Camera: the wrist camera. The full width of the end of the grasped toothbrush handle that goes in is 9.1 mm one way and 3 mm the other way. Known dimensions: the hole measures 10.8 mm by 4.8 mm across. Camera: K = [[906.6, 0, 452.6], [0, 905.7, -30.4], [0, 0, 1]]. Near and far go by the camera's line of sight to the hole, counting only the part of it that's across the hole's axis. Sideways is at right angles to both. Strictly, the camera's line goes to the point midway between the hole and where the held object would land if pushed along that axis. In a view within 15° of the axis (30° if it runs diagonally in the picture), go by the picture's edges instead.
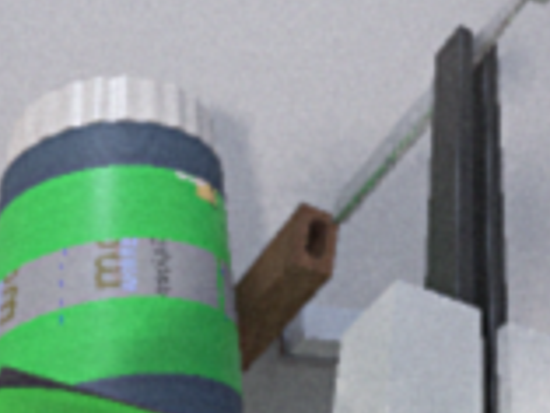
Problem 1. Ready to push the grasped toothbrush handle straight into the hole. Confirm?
Yes. It's lined up and straight, so guide it straight in.
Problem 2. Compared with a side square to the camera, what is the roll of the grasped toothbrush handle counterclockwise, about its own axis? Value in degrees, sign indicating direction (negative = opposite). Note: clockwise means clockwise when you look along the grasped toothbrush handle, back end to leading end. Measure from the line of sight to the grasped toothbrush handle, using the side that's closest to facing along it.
26
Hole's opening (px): [316, 238]
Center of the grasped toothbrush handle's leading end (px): [335, 215]
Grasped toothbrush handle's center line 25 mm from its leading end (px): [390, 151]
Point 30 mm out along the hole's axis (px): [380, 163]
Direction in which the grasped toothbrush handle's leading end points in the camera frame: [-0.52, 0.68, 0.51]
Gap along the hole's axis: 9.5 mm
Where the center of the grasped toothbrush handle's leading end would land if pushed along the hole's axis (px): [316, 238]
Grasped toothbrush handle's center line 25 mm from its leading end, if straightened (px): [390, 151]
